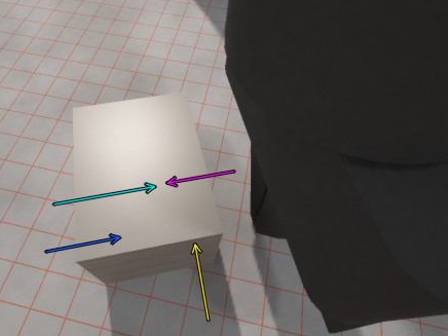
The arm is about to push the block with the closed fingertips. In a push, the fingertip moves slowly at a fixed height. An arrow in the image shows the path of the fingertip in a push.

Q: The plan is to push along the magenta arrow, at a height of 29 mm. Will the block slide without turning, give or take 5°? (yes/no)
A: yes
